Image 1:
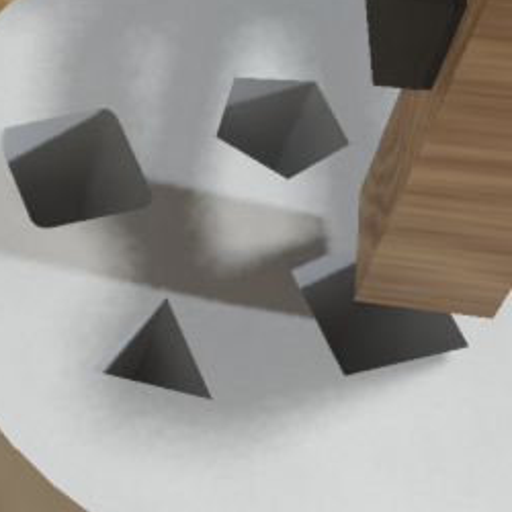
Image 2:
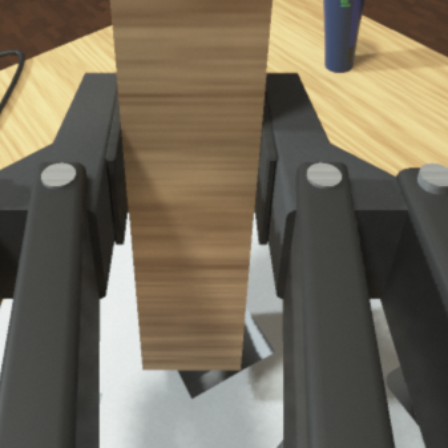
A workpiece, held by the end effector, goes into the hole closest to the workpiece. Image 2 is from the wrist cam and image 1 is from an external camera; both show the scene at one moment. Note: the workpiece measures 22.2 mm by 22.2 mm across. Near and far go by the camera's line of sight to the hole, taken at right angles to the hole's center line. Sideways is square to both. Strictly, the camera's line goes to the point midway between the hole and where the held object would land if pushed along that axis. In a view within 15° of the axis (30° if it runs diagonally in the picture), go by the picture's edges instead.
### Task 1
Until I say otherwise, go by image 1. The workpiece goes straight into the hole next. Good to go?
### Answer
No. Swing the workpiece's tail end 3.6 deg right and 5.1 deg farther from the camera, pivoting on its lower end. Roll it 26.7 deg counterclockwise, as seen from its tail end. Shift the workpiece 2.1 mm left and 5.5 mm closer to the camera. Then guide it straight in.
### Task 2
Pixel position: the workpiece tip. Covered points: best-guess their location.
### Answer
(423, 256)
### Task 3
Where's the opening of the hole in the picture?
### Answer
(376, 304)
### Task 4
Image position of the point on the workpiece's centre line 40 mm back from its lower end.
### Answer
(489, 121)
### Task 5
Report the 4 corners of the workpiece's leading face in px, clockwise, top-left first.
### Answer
(363, 199), (486, 213), (486, 316), (358, 299)
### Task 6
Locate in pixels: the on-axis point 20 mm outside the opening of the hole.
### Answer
(415, 243)
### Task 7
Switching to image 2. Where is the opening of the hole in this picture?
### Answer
(211, 335)
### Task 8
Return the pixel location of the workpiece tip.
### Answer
(191, 328)
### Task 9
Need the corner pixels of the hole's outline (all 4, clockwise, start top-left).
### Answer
(151, 320), (228, 280), (275, 351), (191, 399)
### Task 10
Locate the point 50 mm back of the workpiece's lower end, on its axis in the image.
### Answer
(191, 174)
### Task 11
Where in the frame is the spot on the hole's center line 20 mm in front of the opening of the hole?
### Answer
(205, 290)
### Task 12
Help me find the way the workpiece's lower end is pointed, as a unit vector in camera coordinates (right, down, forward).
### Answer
[0.00, 0.82, 0.57]
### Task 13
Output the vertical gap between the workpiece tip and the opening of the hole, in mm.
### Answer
11.1 mm
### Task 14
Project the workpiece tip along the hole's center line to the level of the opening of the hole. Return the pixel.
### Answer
(195, 351)
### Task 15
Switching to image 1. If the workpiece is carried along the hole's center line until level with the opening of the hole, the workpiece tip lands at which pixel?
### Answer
(401, 289)
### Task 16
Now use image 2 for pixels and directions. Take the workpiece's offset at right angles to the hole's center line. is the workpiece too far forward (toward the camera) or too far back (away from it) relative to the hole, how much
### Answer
too far forward, 3.5 mm
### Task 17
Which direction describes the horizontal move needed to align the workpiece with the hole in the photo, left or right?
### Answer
Right
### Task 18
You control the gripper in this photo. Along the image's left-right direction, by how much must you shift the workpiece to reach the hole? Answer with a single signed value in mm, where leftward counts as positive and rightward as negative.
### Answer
-4.7 mm
